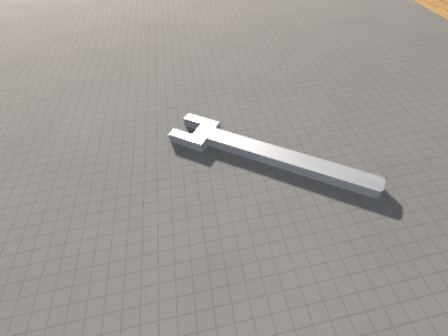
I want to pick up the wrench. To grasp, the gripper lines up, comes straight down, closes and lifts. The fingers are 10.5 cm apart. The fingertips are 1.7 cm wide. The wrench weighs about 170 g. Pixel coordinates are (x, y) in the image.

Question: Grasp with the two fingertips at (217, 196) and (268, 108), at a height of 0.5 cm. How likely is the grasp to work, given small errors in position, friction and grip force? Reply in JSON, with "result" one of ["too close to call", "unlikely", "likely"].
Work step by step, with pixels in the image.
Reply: Way in: clear.
The fingers overlap it by 0.3 cm from their tips.
Width at the pads: 1.3 cm
Once gripped, the pads press on it head-on.
Weight: about 170 g
Center of mass: (259, 151), 1.1 cm horizontally from the middle of where it's gripped
The pads can hold that.
Answer: {"result": "likely"}
